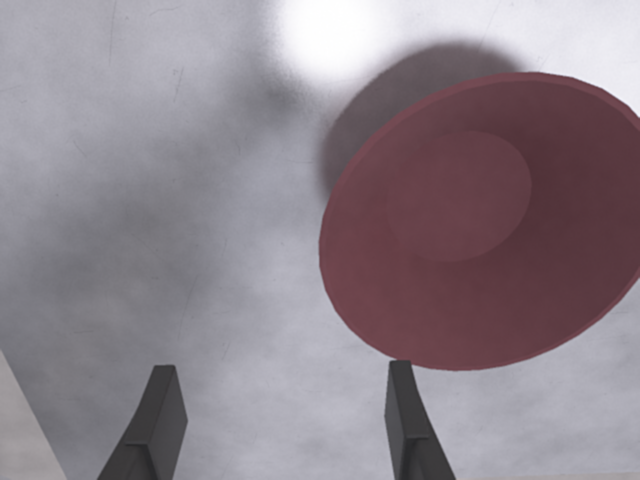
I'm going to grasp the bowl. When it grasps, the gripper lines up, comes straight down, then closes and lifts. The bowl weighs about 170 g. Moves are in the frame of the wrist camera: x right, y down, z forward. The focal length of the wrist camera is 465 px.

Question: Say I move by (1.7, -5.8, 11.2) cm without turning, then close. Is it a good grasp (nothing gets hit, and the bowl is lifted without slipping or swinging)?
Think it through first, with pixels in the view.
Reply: Open fingertips: (275, 217) and (388, 216)
Their height above the table: 2.6 cm
Way in: clear.
The fingers overlap it by 3.1 cm from their tips.
Width at the pads: 2.5 cm
Once gripped, the pads press on it about 20° from head-on.
Weight: about 170 g
Center of mass: (468, 217), 7.1 cm horizontally from the middle of where it's gripped
That's more twist than the pads can resist.
Answer: No

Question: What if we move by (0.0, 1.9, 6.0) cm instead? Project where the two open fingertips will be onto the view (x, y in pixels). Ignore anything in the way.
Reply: (224, 391) and (366, 388)

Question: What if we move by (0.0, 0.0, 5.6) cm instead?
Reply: (222, 349) and (367, 346)

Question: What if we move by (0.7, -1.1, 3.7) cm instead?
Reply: (229, 332) and (390, 329)
